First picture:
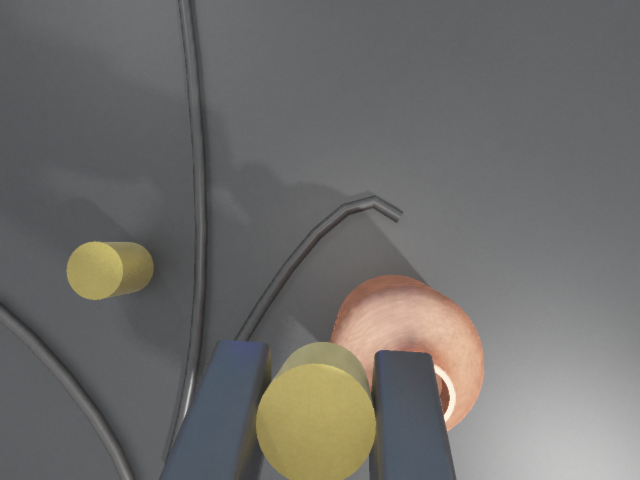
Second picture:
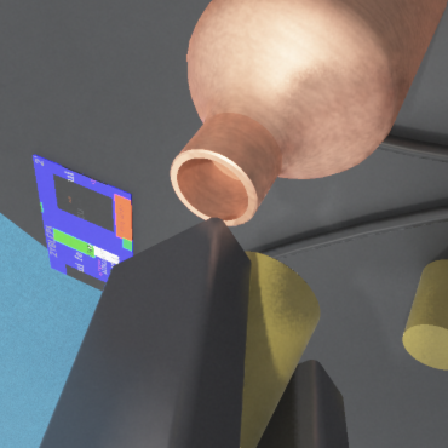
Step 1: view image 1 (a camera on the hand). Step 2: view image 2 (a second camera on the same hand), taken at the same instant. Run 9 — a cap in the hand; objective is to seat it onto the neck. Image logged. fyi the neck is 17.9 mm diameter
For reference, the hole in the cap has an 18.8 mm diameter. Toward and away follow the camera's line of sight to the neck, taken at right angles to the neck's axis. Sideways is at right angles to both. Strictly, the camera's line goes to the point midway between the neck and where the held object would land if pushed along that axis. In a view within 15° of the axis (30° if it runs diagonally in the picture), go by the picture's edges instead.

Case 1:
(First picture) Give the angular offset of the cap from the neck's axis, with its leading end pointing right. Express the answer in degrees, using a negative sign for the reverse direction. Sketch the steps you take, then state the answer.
Leading end at (322, 387)
30 mm back along its center line: (316, 422)
If it were straight, that would be at (313, 430)
The difference has a component of 3.7 px right
At about 5.24 px/mm, that's 3.7 / 5.24 = 0.7 mm
Its tail end leans asin(0.7 / 30) = 1° that way, so its leading end points left
Answer: -1
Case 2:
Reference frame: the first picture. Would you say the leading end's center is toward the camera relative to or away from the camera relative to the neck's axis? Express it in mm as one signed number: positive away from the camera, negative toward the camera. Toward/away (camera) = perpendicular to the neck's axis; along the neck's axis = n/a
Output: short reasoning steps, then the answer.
The first picture: leading end at (322, 387), neck at (419, 397)
The second picture: leading end at (266, 293), neck at (211, 190)
Let g be the gap along the axis, d the offset away from the first picture's camera, and s the offset to the right in the first picture
s ≈ -23.5 mm
In the first picture it looks -10.3 mm out along the axis: 0.29 g + 0.92 d + 0.28 s = -10.3
In the second picture it looks 10.1 mm out along the axis: 0.76 g - 0.61 d - 0.22 s = 10.1
Solving: g = 2.6 mm, d = -4.9 mm
Answer: -4.9
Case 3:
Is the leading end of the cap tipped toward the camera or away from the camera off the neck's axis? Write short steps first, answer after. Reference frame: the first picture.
If it were straight, the cap would be seen about 15° from end-on
It's seen about 12° from end-on
Its tail end leans 15 - 12 = 3° toward the camera, so its leading end points away from the camera
Answer: away
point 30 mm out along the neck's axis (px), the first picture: (438, 441)
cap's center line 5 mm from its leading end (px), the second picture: (255, 311)
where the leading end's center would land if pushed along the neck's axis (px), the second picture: (271, 284)
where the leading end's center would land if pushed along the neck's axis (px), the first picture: (323, 385)
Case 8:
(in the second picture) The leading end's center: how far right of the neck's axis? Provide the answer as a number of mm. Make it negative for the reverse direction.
18.9
